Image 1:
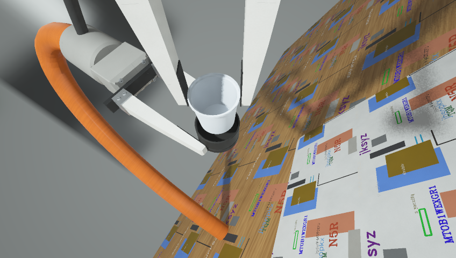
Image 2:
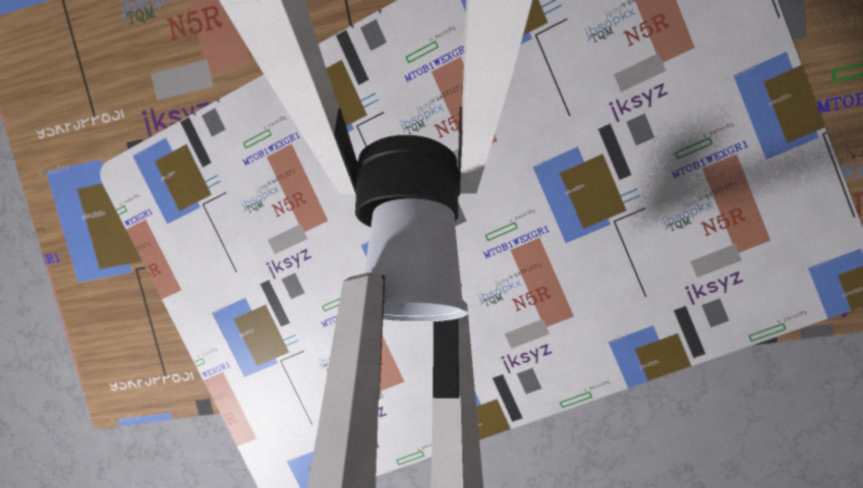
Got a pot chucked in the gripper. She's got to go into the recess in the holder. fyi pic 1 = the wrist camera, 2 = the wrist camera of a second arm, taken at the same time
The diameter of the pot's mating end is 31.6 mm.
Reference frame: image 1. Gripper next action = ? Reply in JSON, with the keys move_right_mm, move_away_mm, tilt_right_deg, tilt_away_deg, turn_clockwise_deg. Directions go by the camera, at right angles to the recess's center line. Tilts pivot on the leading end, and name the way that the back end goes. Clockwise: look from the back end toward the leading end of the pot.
{"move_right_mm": -0.4, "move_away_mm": -3.6, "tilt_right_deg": 1, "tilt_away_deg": 0, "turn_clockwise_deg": 0}
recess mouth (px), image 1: (217, 122)
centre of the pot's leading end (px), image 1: (217, 118)
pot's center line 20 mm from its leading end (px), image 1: (215, 106)
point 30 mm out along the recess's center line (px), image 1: (215, 104)
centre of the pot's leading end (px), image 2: (413, 216)
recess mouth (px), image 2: (407, 217)
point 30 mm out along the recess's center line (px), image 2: (405, 291)
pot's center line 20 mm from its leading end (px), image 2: (412, 265)
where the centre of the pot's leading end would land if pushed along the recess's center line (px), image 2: (413, 214)
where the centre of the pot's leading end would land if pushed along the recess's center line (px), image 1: (217, 118)
